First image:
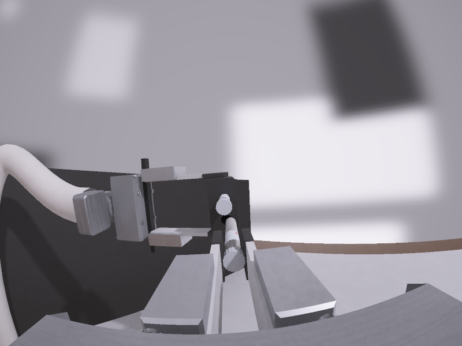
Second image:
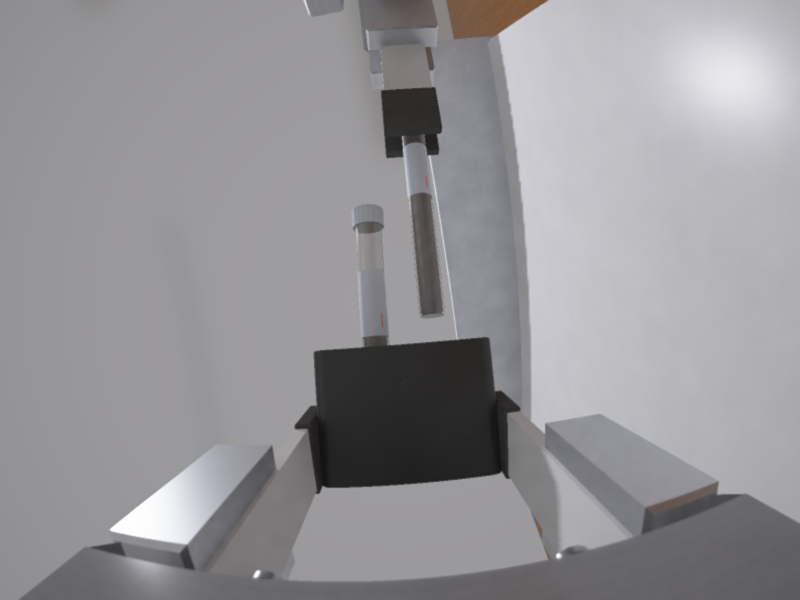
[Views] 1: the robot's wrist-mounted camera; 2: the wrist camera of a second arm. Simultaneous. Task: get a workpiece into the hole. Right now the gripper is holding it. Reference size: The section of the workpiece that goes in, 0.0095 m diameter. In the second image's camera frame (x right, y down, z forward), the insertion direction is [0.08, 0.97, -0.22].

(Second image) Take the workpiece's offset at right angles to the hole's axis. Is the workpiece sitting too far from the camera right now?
Yes
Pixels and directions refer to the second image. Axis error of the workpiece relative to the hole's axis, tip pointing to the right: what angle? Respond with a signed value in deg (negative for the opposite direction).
0
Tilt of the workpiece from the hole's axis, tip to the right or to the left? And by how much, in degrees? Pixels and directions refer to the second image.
0 degrees
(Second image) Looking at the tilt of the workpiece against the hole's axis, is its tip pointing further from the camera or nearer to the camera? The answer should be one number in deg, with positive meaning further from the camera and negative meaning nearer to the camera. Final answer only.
0
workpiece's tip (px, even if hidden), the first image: (230, 222)
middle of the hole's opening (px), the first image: (226, 220)
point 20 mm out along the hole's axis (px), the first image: (226, 224)
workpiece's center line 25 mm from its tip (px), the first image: (231, 229)
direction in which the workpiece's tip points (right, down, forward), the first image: [-0.02, -0.01, 1.00]
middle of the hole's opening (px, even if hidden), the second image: (436, 346)
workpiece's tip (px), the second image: (432, 316)
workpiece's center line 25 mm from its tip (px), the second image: (425, 250)
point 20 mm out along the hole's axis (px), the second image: (430, 290)
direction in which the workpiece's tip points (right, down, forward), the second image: [0.08, 0.97, -0.22]
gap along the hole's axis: 11.4 mm
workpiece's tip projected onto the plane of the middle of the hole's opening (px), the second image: (435, 347)
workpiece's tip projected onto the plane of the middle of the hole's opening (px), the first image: (230, 219)
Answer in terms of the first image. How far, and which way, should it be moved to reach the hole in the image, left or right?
4.0 mm left
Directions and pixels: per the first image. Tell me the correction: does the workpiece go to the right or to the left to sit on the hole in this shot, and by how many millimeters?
To the left, 4.0 millimeters
